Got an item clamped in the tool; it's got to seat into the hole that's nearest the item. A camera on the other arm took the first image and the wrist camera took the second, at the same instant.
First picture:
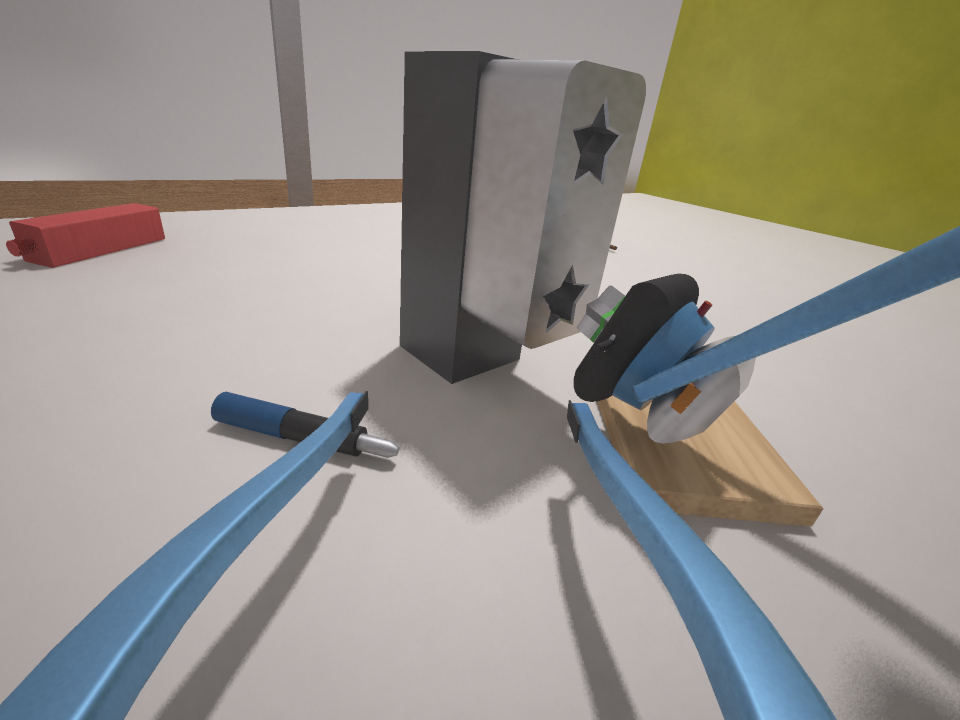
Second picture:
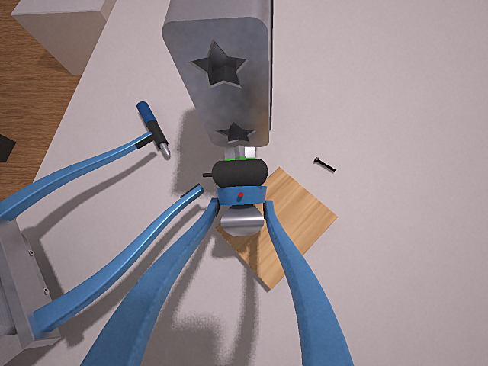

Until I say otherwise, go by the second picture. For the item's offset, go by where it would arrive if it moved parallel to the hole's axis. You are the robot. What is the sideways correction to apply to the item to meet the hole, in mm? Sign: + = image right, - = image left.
-3.0 mm
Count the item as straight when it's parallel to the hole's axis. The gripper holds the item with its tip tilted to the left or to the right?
The tip is tilted to the left.
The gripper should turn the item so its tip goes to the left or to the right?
So the tip goes to the right.
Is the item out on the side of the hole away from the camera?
No
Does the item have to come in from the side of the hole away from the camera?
No
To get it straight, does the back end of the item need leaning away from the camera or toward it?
Toward the camera
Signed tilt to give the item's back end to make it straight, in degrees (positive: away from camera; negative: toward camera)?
-16°
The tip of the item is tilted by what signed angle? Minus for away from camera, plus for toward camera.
+16°
